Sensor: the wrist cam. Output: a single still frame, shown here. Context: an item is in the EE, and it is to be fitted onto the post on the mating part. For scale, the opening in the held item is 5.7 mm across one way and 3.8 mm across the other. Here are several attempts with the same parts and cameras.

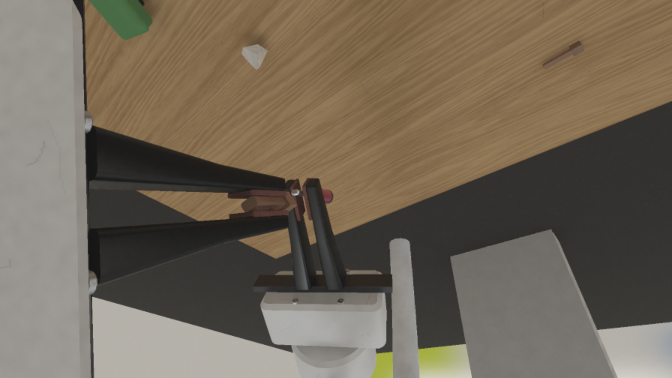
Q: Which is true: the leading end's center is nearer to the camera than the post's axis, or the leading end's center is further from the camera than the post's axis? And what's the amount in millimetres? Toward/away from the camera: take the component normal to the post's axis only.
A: nearer, 5.6 mm
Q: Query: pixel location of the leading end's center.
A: (285, 204)

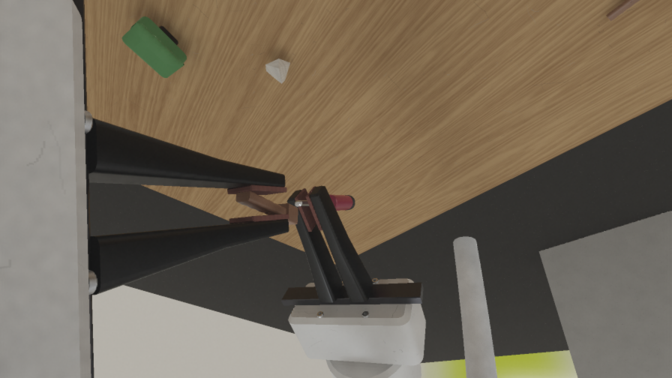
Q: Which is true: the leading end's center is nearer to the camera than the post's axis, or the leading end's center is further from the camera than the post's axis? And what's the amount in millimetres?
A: nearer, 7.6 mm
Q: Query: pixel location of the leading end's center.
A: (289, 216)

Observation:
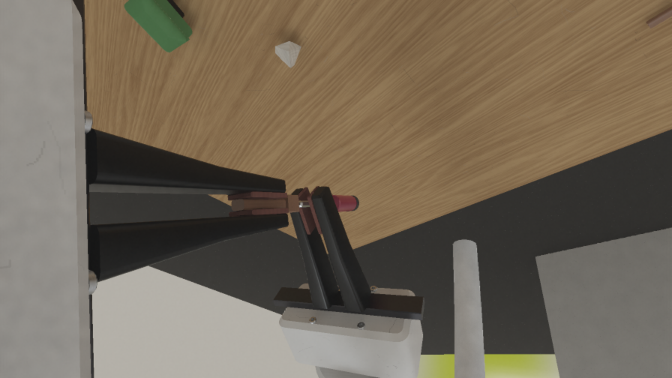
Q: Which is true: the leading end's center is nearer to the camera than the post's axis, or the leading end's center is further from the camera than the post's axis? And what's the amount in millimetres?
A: 0.0 mm
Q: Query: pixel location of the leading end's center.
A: (290, 204)

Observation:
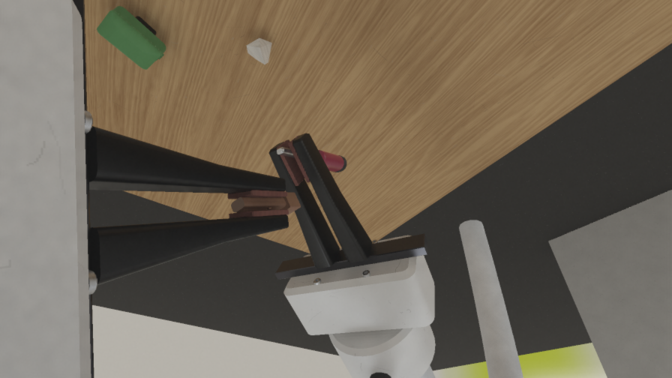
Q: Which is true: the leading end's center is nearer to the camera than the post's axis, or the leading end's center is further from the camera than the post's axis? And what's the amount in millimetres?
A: nearer, 11.1 mm
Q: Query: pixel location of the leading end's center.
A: (290, 204)

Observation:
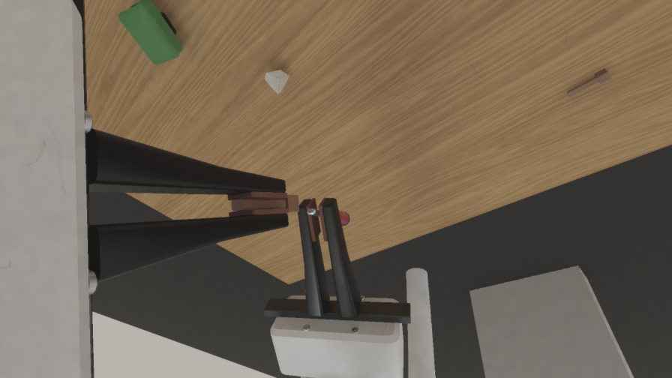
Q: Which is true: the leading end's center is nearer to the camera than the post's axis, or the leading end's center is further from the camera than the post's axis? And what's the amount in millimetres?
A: further, 2.2 mm
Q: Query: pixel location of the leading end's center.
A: (290, 204)

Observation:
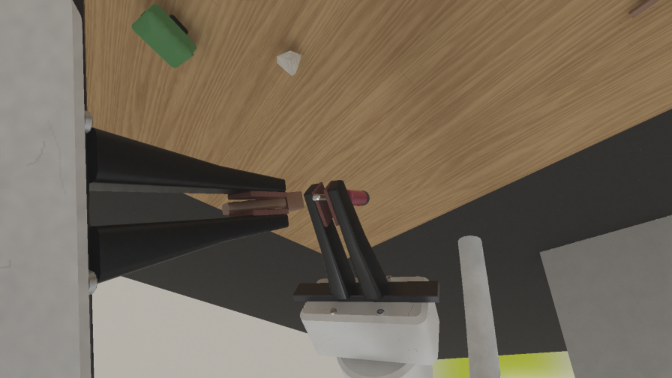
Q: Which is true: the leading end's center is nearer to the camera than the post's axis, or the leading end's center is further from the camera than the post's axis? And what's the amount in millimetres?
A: nearer, 1.2 mm
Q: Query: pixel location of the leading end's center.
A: (297, 201)

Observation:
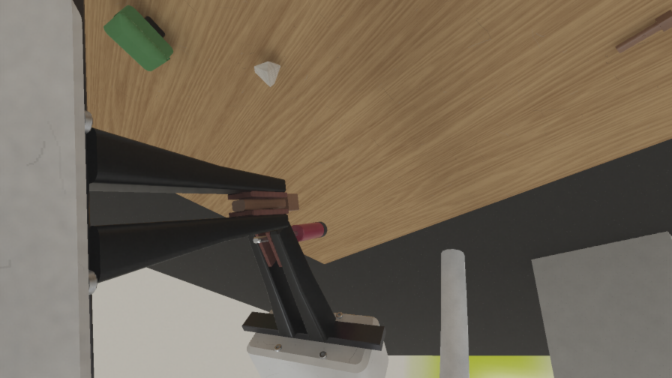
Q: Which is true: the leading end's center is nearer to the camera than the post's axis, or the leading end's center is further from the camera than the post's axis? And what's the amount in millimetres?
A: nearer, 25.1 mm
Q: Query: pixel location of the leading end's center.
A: (290, 202)

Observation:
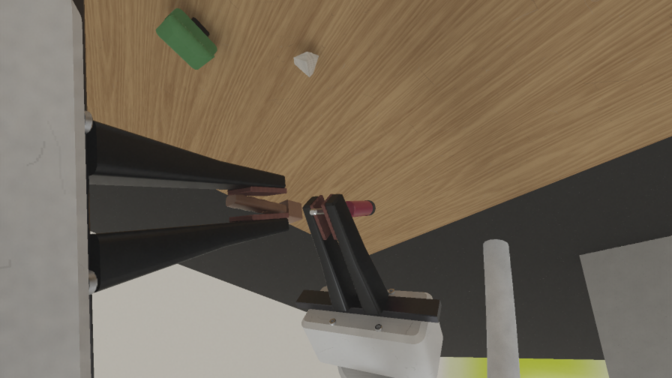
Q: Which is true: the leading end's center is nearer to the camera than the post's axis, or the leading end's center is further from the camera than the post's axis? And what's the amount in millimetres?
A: nearer, 2.7 mm
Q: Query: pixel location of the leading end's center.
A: (295, 213)
